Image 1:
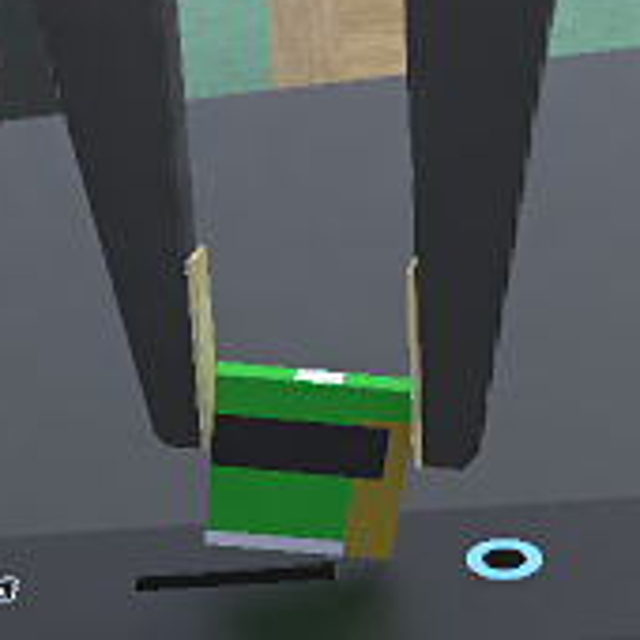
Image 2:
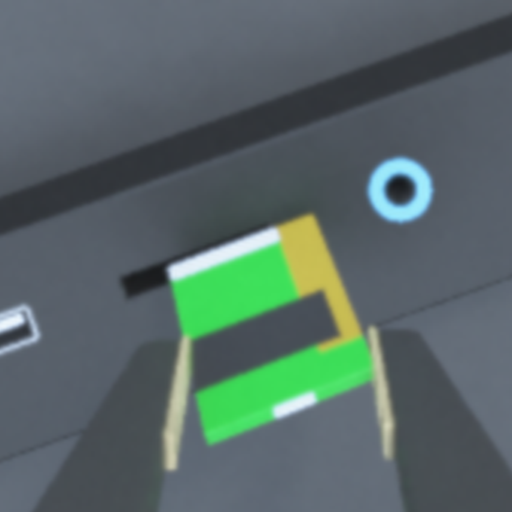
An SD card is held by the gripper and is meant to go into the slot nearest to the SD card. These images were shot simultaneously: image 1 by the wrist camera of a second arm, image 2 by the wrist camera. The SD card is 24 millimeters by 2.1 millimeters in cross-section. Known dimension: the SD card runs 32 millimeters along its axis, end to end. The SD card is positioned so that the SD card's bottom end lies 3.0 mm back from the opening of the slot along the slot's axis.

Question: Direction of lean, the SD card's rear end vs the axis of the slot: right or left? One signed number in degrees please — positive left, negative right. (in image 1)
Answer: -6

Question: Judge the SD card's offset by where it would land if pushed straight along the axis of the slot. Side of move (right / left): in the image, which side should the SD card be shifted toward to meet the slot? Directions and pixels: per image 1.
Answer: Left

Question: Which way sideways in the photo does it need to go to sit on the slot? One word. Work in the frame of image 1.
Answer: left

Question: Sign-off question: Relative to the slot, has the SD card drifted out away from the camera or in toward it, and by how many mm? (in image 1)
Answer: Out away from the camera, 1.0 mm

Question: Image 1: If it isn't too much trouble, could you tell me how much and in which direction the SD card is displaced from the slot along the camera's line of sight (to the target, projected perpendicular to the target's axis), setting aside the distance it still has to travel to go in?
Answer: 1.0 mm away from the camera

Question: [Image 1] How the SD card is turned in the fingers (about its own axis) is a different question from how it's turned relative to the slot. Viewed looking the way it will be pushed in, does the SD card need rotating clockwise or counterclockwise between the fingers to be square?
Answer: clockwise

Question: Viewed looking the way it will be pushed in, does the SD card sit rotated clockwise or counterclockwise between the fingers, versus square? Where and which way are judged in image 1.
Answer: counterclockwise

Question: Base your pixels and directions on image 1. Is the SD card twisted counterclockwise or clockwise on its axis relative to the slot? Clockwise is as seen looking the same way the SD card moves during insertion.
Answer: clockwise

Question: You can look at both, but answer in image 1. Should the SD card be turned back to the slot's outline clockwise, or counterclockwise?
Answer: counterclockwise

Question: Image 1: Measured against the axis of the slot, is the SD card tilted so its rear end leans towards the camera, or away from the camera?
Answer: towards
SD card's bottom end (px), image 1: (298, 546)
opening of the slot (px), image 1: (235, 576)
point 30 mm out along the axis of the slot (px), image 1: (217, 364)
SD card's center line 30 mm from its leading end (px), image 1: (316, 387)
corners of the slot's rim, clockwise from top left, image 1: (136, 574), (333, 562), (334, 577), (134, 590)
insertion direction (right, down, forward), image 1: [0.05, 0.94, 0.33]
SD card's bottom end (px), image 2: (242, 244)
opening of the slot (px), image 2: (197, 262)
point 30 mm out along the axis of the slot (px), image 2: (181, 353)
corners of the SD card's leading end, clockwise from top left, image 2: (169, 266), (312, 213), (315, 223), (172, 276)
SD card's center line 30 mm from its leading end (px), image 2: (289, 394)
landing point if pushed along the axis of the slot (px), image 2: (243, 237)
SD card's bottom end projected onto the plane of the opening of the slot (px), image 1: (299, 566)

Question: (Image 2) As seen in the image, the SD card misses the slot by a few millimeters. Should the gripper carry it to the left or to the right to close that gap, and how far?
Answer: To the left, 6.8 mm
